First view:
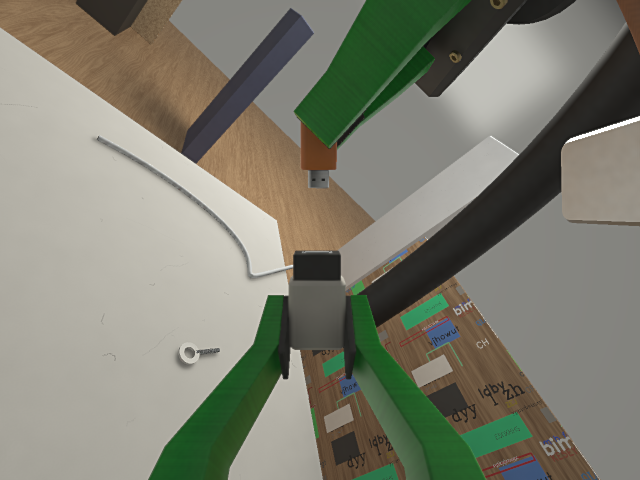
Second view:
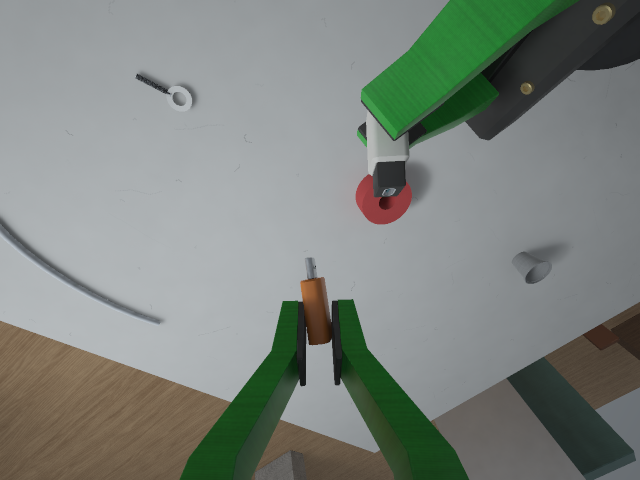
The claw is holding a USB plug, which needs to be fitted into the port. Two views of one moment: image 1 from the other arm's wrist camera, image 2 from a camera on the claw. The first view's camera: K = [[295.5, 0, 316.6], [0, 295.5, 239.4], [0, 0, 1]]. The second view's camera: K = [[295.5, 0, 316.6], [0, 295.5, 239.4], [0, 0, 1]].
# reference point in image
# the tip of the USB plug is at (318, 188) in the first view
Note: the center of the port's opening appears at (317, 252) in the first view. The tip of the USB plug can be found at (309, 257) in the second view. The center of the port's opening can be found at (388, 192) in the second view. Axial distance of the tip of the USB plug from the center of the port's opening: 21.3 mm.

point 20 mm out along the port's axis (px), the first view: (317, 187)
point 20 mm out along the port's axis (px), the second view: (391, 251)
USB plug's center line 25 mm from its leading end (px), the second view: (320, 333)
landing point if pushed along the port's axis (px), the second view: (308, 195)
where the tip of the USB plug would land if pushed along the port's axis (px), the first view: (318, 241)
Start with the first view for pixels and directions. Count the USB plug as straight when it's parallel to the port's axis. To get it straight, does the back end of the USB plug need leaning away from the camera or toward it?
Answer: Away from the camera
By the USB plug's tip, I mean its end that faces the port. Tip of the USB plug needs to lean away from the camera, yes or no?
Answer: No
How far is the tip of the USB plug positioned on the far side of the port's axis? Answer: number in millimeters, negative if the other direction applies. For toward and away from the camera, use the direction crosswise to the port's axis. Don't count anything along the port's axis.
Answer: 27.2
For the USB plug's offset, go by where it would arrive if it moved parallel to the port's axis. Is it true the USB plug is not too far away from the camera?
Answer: No
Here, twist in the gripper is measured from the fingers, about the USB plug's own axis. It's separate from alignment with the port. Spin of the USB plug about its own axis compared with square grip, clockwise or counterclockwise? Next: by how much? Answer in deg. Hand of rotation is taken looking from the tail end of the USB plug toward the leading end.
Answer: counterclockwise, 8°
